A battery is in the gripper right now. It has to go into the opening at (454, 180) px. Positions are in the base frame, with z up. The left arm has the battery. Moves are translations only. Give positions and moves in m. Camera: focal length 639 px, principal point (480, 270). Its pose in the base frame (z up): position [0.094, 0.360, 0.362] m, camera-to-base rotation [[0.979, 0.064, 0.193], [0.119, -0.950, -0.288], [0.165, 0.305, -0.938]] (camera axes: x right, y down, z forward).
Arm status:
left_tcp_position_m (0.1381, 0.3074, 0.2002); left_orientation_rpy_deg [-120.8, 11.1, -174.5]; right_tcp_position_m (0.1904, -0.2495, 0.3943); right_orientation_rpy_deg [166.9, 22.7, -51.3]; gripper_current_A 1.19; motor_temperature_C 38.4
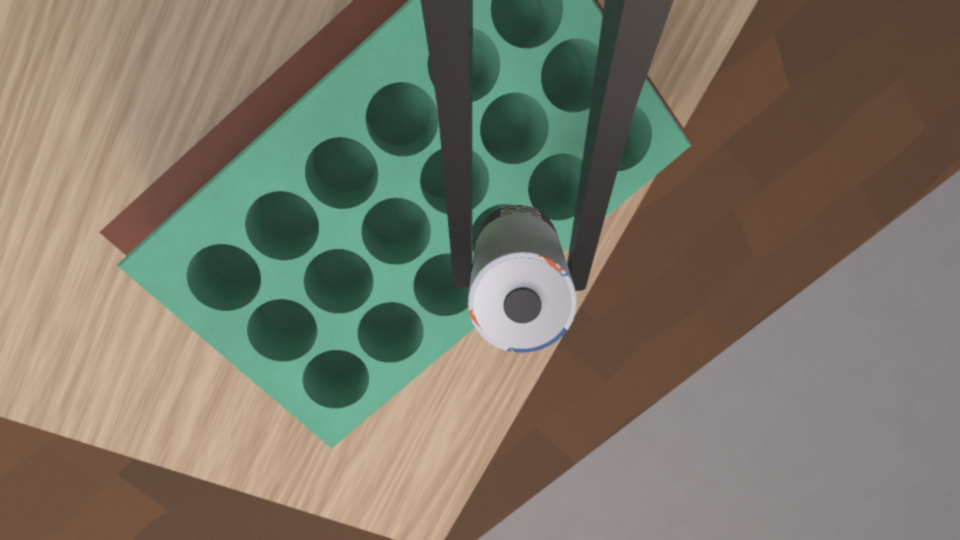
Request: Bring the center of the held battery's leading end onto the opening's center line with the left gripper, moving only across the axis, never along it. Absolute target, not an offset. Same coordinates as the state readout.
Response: (0.1244, 0.3169, 0.2002)
